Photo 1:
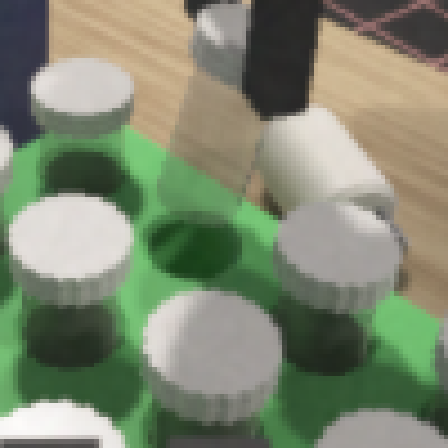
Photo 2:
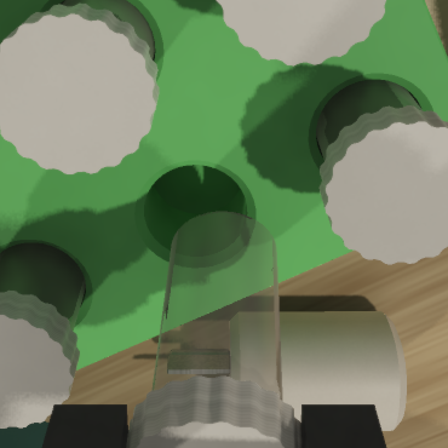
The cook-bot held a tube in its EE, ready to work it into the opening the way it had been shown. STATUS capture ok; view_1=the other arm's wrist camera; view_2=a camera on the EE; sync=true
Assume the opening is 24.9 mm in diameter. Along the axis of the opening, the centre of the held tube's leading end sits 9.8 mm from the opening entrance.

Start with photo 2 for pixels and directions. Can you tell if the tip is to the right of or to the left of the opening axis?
right
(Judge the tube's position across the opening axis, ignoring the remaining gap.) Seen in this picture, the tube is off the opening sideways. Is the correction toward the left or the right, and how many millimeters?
Toward the left, 6.7 mm
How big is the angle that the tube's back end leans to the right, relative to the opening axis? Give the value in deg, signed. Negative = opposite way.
-2
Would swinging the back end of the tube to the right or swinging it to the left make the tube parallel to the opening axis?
right
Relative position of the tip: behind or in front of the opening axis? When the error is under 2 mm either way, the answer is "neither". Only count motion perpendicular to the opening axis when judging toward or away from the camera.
behind
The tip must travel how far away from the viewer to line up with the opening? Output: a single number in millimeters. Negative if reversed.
-3.3
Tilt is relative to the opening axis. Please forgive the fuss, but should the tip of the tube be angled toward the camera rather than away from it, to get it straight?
No
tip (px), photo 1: (196, 200)
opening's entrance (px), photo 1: (191, 243)
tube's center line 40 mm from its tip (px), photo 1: (236, 83)
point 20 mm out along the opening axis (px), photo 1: (195, 188)
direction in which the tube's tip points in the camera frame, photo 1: [-0.23, 0.82, 0.53]
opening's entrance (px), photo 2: (195, 215)
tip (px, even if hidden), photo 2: (223, 249)
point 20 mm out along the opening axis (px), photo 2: (193, 260)
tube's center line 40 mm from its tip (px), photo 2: (217, 397)
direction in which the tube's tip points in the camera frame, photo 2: [0.04, -0.57, 0.82]
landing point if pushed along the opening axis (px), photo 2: (223, 228)
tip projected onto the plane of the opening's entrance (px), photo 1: (194, 226)
